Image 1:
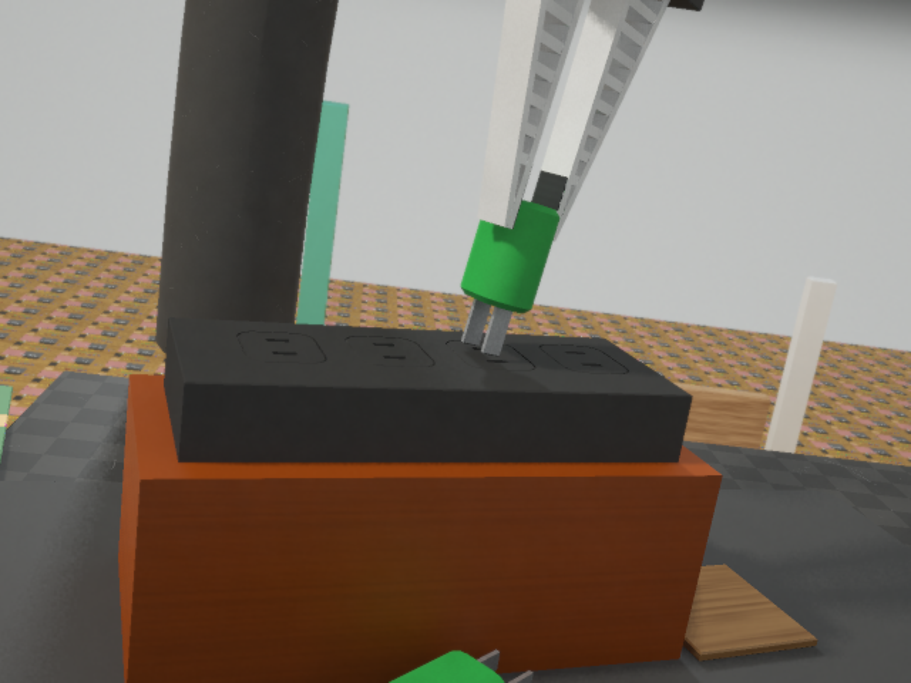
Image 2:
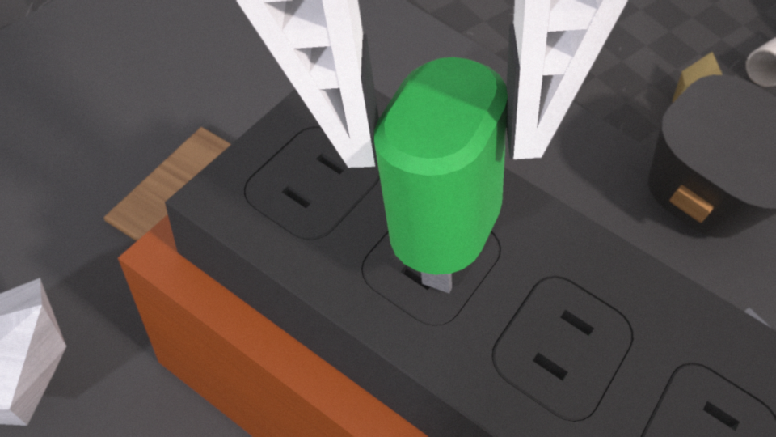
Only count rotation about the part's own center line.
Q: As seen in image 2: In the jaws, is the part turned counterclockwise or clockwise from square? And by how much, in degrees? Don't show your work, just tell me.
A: Clockwise, 25°
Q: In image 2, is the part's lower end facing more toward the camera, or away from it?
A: Away
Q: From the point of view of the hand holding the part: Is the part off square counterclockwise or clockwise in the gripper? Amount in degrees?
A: Clockwise, 25°
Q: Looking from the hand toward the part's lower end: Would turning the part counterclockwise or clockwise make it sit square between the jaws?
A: Counterclockwise
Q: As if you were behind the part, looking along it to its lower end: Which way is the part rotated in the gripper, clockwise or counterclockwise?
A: Clockwise
